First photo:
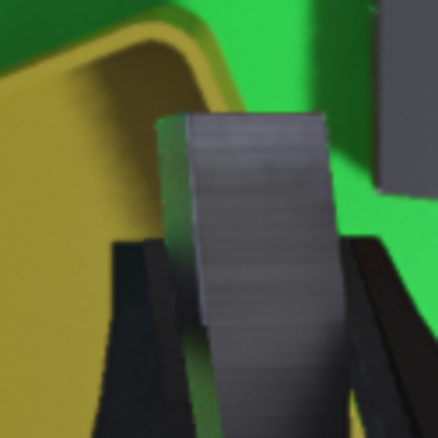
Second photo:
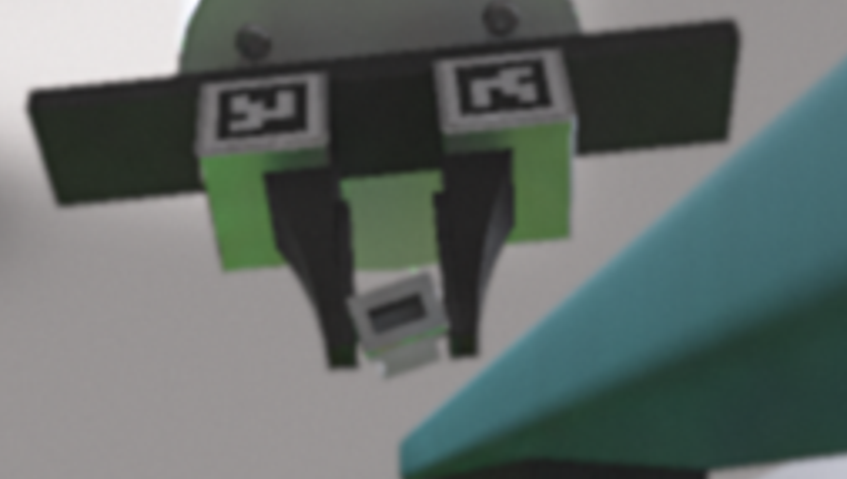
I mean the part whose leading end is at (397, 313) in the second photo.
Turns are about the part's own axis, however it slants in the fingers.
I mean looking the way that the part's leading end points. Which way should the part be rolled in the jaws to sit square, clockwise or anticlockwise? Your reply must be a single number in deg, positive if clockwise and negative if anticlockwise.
-14
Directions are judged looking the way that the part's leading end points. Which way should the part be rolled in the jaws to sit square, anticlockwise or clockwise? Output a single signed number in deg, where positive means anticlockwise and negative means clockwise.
14
